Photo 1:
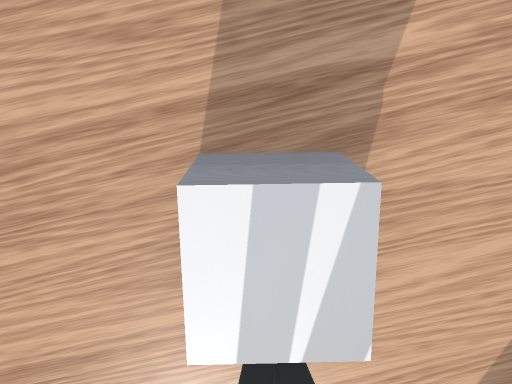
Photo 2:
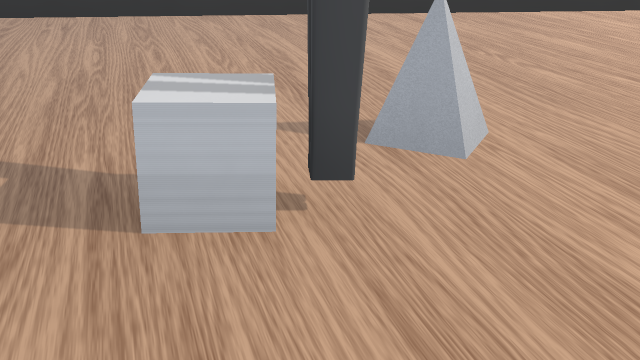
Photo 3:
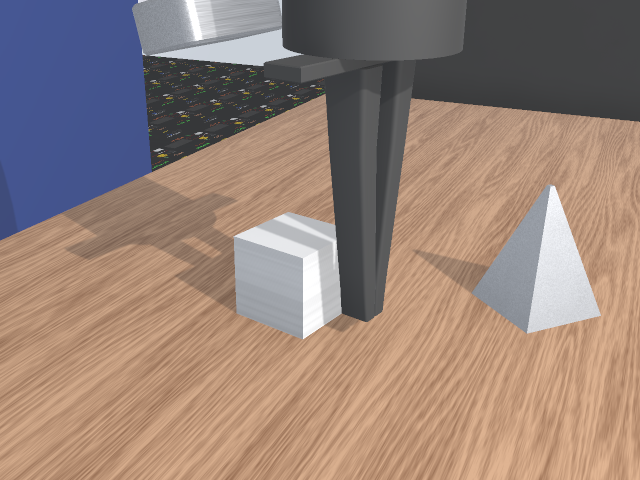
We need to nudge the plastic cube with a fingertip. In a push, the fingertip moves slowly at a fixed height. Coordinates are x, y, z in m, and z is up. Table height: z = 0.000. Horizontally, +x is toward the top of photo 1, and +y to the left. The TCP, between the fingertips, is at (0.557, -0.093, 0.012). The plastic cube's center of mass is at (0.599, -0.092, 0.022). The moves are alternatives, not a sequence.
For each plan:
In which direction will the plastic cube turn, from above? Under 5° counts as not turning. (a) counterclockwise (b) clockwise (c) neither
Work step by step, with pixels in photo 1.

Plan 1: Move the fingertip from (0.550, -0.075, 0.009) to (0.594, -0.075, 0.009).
Center of mass: (273, 243)
Path: (217, 369) to (212, 242)
Looking along the push, its line passes 0.018 m left of the center of mass.
Pushing on the left turns it clockwise.
Answer: b

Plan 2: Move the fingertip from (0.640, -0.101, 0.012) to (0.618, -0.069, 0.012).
Center of mass: (273, 243)
Path: (304, 86) to (190, 168)
Looking along the push, its line passes 0.029 m right of the center of mass.
Pushing on the right turns it counterclockwise.
Answer: a
